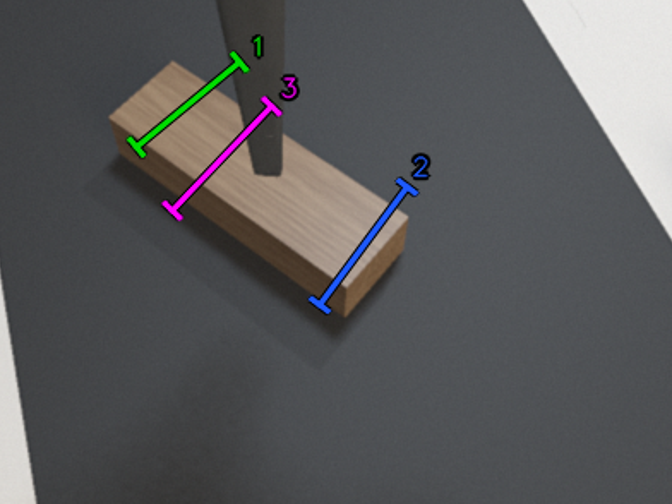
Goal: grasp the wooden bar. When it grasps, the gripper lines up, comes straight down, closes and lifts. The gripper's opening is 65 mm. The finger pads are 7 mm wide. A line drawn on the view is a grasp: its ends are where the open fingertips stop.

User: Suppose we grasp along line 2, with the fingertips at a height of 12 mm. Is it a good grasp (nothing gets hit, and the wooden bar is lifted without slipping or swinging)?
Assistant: Yes.
